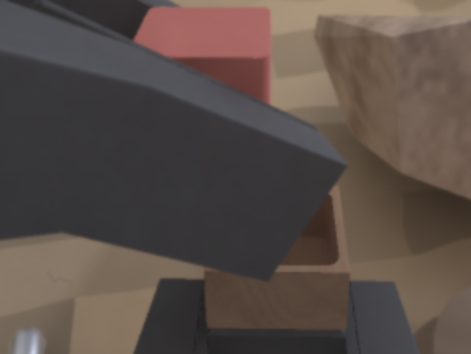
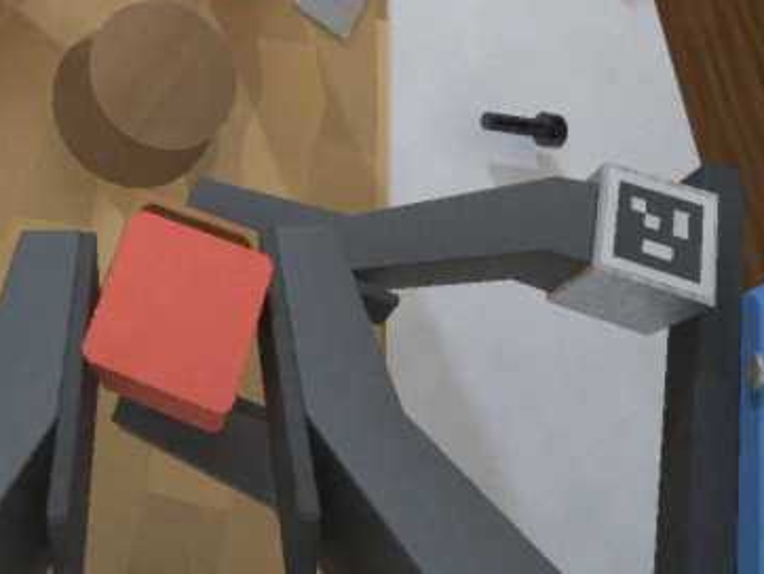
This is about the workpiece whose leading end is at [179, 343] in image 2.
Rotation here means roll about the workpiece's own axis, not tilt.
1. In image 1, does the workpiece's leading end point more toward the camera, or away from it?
away
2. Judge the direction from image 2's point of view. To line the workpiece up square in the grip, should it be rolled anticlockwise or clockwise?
anticlockwise
